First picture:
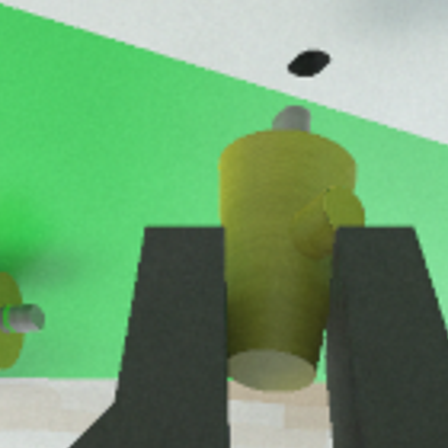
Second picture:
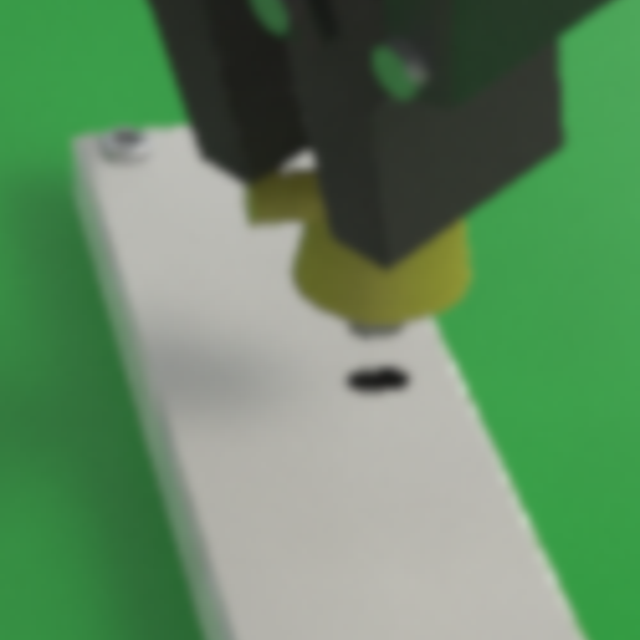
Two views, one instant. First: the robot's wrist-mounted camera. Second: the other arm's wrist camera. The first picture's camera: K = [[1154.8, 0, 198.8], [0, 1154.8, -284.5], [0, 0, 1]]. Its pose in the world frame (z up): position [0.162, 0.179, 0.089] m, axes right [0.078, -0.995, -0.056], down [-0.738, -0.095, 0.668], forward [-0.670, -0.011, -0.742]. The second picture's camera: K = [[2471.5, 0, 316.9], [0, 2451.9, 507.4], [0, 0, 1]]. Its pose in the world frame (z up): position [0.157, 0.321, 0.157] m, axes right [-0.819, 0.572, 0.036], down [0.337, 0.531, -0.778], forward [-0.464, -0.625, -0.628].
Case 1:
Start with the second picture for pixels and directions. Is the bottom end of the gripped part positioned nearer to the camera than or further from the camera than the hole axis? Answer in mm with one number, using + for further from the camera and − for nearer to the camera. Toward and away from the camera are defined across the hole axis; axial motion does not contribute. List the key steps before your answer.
The second picture: tip at x=376, y=326, hole at x=377, y=379
The first picture: tip at x=291, y=117, hole at x=308, y=63
Let g be the gap along the axis, d the offset away from the second picture's camera, and s the offset to the right in the second picture
s ≈ -0.5 mm
In the second picture it looks 5.3 mm out along the axis: 0.81 g + 0.59 d = 5.3
In the first picture it looks -2.2 mm across the axis (right is positive): 0.69 d - 0.73 s = -2.2
Solving: g = 9.3 mm, d = -3.7 mm
Answer: -3.7

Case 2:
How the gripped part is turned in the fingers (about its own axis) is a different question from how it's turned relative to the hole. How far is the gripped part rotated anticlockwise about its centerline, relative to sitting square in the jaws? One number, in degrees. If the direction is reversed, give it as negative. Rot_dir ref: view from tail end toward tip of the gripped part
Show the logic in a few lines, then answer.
Across its tip, its midline runs from x=347, y=329 to x=405, y=323
Square in the fingers, that would run from x=353, y=338 to x=398, y=315
So it's rolled about 27° clockwise
Answer: -27

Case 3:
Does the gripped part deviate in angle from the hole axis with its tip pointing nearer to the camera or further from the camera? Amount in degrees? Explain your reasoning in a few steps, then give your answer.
If it were straight, the gripped part would be seen about 55° from end-on
It's seen about 50° from end-on
Its tail end leans 55 - 50 = 5° nearer to the camera, so its tip points further from the camera
Answer: Further, 5°

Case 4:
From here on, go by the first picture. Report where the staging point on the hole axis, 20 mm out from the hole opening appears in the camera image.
x=311, y=217

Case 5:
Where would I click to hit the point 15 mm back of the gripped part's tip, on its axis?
x=281, y=237

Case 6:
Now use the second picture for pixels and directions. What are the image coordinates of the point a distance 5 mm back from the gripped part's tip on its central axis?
x=379, y=287

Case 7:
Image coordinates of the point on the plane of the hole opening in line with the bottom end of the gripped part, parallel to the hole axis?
x=371, y=400

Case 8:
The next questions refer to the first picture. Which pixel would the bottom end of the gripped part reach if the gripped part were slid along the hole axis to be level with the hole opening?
x=291, y=50

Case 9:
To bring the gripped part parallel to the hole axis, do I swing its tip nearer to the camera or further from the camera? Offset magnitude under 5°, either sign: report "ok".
ok

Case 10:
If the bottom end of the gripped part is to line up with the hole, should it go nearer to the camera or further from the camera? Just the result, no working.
Further

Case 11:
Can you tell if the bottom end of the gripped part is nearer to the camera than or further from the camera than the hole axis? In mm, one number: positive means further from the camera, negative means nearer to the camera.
-3.0
